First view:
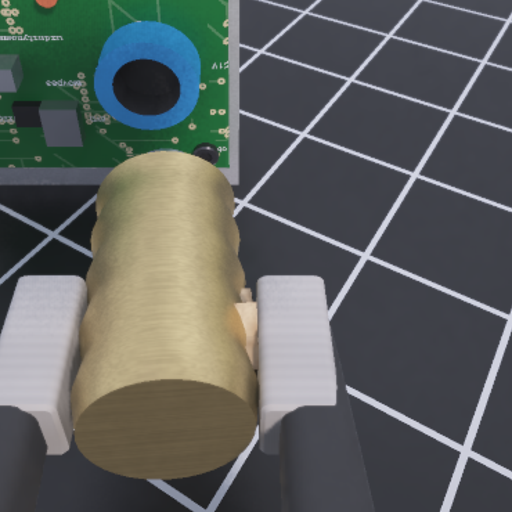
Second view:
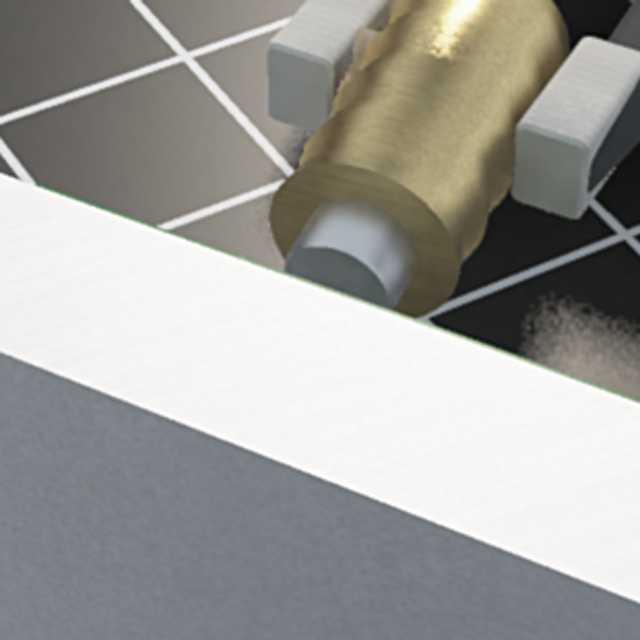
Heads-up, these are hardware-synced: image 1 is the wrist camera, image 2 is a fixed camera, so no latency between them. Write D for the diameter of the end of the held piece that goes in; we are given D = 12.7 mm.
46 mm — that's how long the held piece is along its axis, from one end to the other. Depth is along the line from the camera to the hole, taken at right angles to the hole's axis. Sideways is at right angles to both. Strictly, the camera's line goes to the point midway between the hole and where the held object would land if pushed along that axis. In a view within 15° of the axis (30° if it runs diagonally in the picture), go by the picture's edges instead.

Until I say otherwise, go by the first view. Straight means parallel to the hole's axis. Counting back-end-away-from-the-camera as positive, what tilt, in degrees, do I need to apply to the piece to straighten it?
4 degrees
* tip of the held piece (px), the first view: (166, 177)
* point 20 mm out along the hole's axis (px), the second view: (354, 361)

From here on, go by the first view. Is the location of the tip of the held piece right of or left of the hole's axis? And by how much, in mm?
6.0 mm right
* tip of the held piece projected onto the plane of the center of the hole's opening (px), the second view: (204, 457)
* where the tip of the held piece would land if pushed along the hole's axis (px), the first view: (177, 84)
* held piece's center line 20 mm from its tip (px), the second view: (405, 171)
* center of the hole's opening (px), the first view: (146, 88)
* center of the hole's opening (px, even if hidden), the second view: (260, 485)

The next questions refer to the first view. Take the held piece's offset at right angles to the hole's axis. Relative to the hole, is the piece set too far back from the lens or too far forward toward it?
Too far forward toward the lens, 2.1 mm.

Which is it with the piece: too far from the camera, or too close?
Too close to the camera, 2.1 mm.
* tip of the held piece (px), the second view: (336, 290)
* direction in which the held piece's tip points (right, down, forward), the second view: [-0.41, 0.71, -0.57]
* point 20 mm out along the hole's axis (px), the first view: (134, 151)
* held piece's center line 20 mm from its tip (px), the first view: (166, 264)

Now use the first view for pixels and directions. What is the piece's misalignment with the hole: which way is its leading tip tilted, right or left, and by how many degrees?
Left, 4 degrees

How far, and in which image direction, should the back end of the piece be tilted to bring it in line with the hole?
4° to the left

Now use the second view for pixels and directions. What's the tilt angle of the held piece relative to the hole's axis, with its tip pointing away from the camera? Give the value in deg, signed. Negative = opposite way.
+1

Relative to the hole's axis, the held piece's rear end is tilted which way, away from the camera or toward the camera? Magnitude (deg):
1 degree toward
